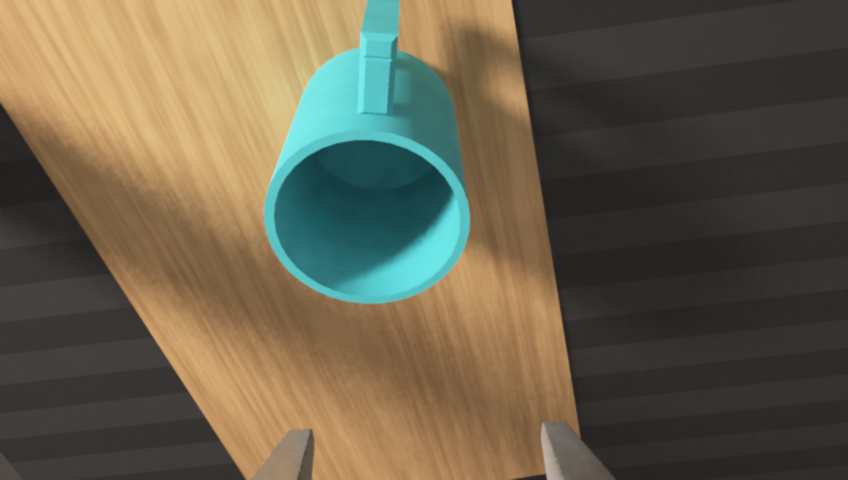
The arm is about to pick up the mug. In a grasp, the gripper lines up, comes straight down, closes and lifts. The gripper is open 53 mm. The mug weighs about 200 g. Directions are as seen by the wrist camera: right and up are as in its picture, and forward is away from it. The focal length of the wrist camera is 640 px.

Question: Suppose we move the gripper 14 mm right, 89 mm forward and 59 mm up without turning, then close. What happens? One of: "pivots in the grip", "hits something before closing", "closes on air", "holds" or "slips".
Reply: holds
